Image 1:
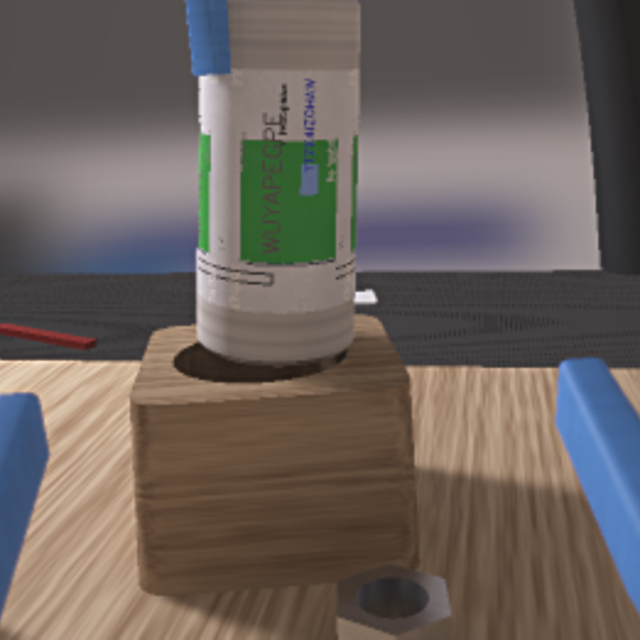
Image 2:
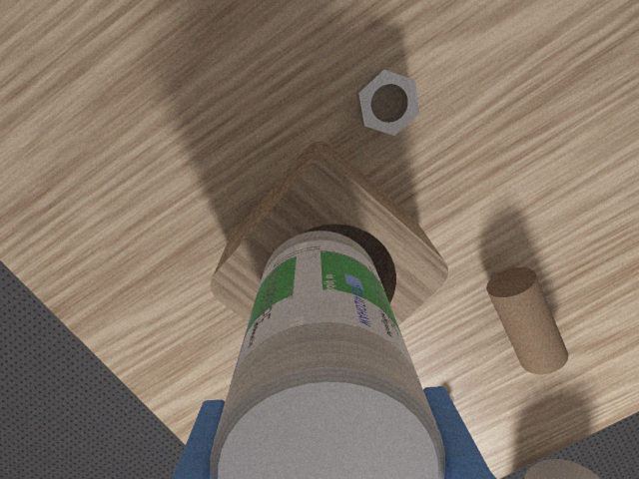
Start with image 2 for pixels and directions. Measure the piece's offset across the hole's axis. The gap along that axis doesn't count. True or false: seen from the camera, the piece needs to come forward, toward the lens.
False

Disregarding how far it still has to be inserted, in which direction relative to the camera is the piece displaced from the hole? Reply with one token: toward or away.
toward

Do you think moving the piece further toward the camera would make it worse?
Yes

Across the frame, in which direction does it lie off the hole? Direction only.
left

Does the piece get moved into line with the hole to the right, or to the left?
right

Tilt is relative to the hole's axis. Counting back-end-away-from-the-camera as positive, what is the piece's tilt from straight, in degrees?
-5 degrees
